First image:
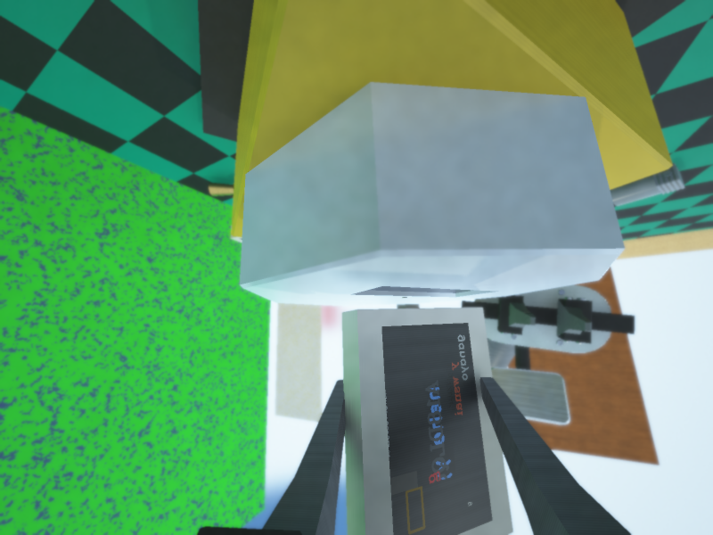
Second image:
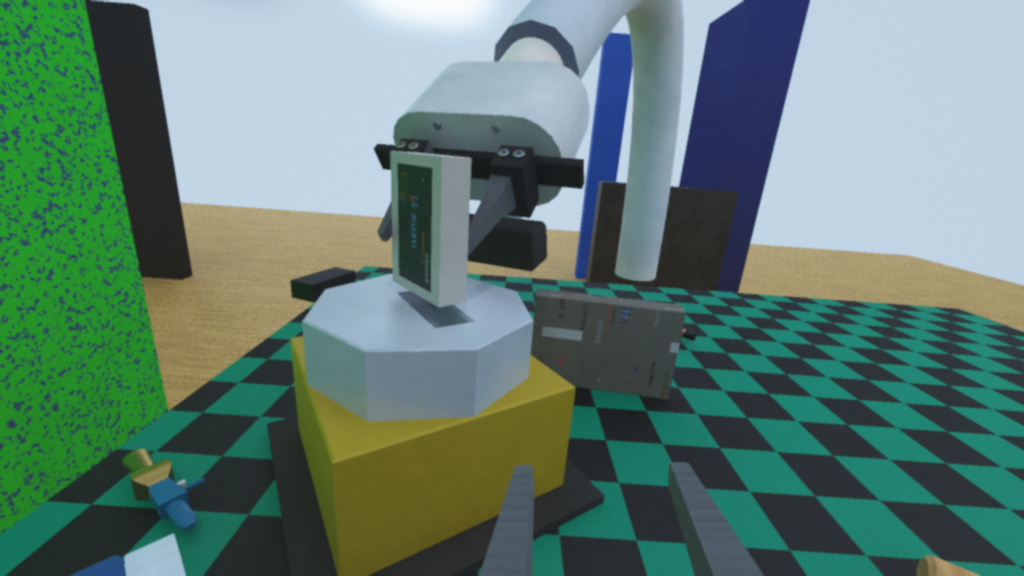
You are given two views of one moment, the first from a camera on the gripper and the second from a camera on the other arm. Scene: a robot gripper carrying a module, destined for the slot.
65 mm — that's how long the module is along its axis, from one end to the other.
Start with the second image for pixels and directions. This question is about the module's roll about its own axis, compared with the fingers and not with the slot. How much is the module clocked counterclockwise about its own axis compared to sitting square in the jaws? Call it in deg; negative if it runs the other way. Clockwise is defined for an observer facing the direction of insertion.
-28
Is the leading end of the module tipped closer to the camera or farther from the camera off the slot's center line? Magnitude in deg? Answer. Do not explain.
0°
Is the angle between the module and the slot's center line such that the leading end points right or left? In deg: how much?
0°
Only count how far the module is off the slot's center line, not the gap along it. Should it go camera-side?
Yes.
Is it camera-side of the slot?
No.
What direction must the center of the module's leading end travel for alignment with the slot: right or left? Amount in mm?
3 mm right
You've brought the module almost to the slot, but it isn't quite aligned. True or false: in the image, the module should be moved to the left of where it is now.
False
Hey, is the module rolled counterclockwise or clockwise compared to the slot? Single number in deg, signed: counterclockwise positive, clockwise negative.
+8
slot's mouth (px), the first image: (427, 292)
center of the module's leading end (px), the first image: (413, 309)
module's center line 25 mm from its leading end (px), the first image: (420, 390)
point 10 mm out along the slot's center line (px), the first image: (430, 322)
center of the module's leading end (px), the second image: (427, 291)
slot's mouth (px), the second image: (432, 305)
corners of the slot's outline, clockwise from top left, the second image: (399, 293), (429, 289), (471, 320), (436, 326)
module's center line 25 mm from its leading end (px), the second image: (427, 241)
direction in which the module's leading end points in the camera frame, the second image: [-0.07, 0.95, 0.30]
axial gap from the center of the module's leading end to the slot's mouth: 6 mm
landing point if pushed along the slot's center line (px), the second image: (427, 301)
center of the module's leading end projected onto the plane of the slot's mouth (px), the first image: (412, 292)
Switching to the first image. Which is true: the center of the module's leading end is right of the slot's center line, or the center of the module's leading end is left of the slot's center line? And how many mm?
5 mm left
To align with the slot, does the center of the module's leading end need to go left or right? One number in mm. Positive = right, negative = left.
+5
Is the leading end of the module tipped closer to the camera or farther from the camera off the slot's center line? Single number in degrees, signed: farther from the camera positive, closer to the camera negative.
0
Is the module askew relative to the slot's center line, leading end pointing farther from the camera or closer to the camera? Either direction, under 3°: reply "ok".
ok
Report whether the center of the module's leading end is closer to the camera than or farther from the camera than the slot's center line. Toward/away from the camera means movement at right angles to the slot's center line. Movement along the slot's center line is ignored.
closer
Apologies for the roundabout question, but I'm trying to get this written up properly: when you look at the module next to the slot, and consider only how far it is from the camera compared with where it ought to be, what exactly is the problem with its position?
It's too close to the camera
